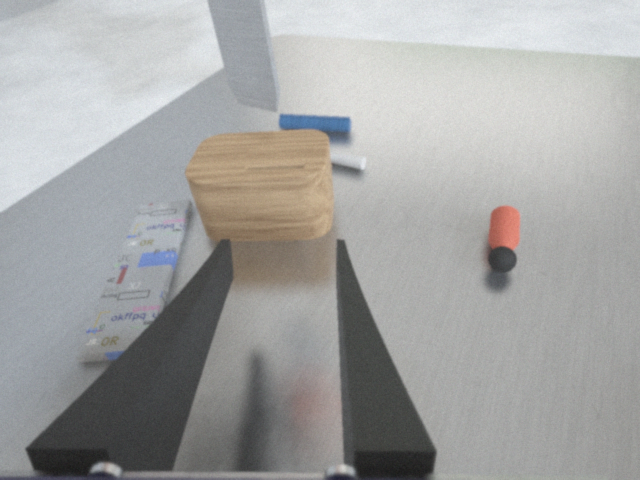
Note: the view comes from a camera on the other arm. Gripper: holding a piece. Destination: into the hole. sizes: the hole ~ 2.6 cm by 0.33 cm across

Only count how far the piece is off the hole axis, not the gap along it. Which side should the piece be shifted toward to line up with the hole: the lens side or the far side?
the far side
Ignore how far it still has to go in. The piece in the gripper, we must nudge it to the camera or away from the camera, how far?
Away from the camera, 8 mm.
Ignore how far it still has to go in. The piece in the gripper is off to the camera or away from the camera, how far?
To the camera, 8 mm.
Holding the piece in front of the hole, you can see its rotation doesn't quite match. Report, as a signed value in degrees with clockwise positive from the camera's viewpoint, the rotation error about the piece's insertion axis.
+31.4 degrees
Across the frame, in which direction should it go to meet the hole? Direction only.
right
